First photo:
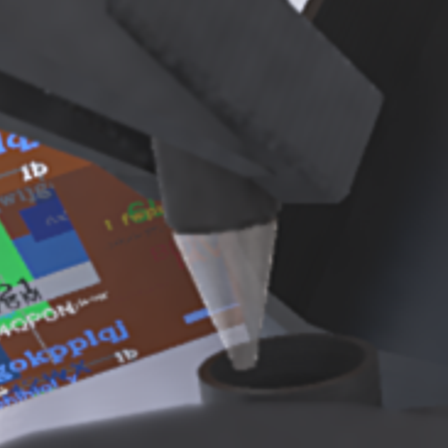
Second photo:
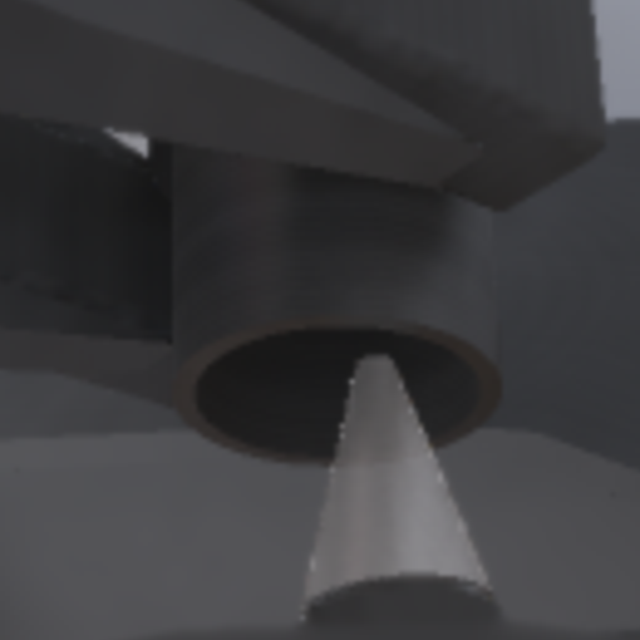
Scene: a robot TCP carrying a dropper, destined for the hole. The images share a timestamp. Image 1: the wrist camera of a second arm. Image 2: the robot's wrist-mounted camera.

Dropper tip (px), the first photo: [245, 366]
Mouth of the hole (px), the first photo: [287, 361]
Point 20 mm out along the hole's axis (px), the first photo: [266, 174]
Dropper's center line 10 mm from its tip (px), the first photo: [232, 274]
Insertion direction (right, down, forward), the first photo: [0.09, 0.93, 0.35]
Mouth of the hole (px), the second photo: [338, 395]
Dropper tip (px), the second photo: [375, 365]
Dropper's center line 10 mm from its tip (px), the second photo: [389, 524]
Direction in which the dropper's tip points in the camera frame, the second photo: [-0.11, -0.93, 0.34]
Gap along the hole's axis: 0.2 mm
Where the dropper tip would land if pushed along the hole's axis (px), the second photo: [375, 362]
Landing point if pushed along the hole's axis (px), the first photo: [245, 368]

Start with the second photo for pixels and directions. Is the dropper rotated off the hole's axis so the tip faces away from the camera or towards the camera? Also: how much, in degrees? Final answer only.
1° towards

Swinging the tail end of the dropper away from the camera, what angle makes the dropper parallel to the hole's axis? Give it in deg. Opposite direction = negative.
-1

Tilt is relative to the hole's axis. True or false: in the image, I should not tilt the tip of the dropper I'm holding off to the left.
True

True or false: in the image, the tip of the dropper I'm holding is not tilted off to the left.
False

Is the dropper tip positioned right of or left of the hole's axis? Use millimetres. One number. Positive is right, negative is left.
2.2

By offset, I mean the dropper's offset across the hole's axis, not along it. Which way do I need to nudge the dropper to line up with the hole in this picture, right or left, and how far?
Left, 2.2 mm

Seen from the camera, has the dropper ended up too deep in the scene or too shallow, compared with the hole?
Too shallow

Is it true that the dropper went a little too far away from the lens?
No
